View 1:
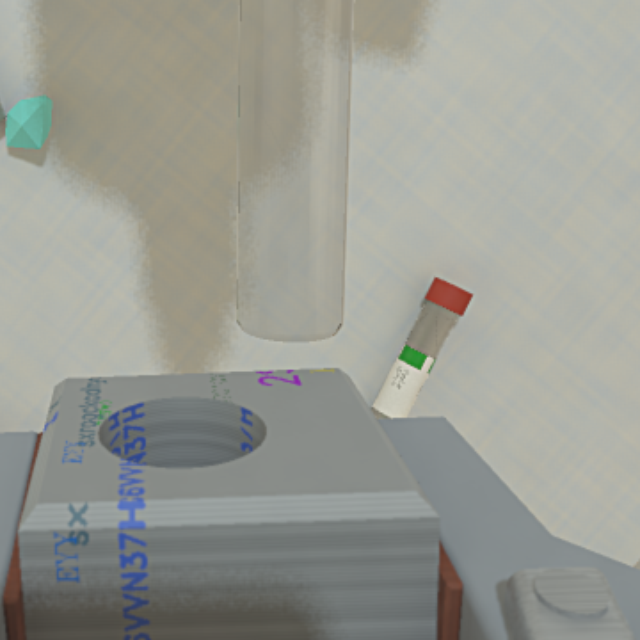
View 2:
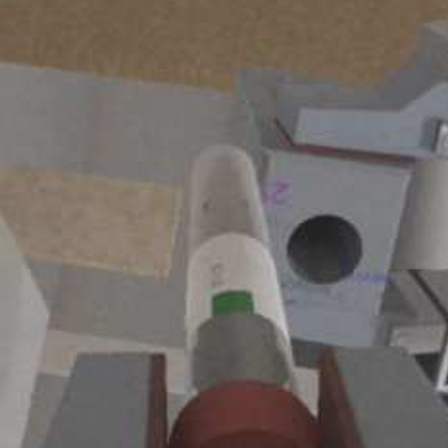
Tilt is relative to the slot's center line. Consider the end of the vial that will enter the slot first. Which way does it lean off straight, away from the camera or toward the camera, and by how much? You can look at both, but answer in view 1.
Toward the camera, 2°
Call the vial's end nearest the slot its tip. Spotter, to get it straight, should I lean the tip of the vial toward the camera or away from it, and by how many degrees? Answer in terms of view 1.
Away from the camera, 2°
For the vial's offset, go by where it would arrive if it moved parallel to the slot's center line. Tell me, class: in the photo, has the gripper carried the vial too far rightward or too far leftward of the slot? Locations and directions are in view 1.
It has carried it too far rightward.
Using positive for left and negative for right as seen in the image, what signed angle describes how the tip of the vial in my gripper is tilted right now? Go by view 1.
2°
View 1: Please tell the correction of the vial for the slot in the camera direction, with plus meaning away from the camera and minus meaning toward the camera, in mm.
-24.1 mm
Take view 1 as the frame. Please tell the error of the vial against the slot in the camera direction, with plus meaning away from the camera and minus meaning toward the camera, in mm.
+24.1 mm
